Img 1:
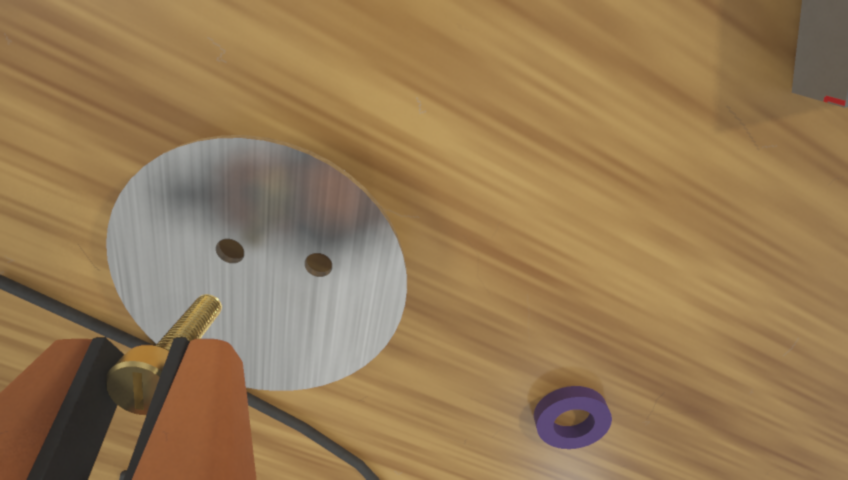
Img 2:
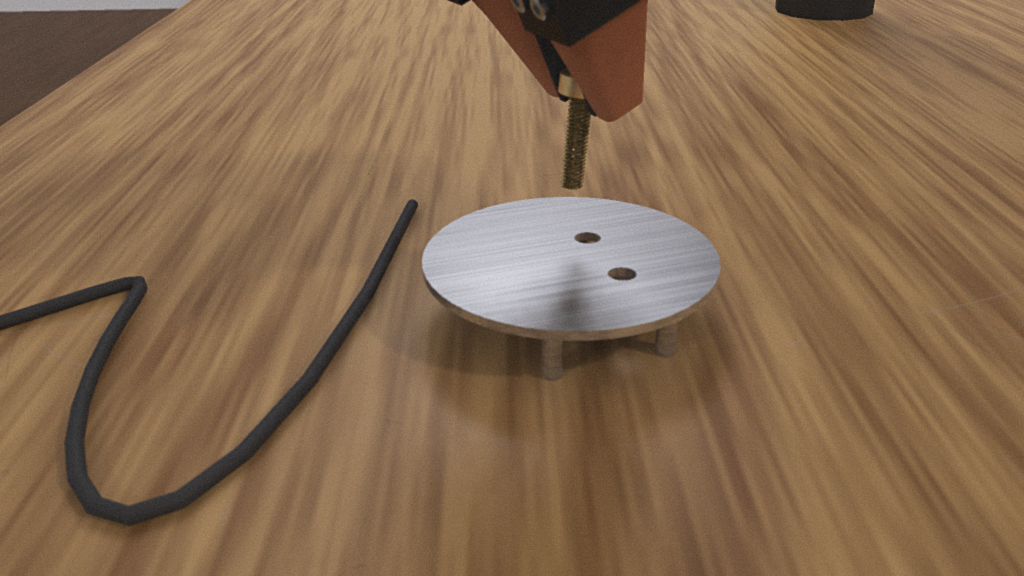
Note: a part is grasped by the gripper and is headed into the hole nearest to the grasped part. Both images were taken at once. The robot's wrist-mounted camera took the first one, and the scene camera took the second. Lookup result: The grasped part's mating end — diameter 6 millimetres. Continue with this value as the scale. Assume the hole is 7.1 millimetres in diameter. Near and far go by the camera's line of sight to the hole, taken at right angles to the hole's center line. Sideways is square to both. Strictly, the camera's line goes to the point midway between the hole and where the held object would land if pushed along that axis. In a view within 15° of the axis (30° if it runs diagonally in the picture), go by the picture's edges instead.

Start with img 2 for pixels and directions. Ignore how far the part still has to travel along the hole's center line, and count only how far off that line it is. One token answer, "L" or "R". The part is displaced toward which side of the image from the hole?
L

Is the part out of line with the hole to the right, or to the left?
left

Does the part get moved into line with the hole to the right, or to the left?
right

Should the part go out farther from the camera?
Yes

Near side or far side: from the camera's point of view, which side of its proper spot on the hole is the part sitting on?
Near side

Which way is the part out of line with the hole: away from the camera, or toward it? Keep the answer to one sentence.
It is out of line toward the camera.

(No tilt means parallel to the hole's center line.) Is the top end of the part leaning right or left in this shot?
Right.

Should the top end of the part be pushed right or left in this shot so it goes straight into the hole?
Left.

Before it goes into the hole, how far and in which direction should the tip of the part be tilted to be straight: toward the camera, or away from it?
3° away from the camera

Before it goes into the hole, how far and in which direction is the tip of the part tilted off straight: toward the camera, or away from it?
3° toward the camera

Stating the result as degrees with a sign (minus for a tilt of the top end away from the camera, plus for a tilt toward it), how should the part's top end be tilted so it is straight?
+3°
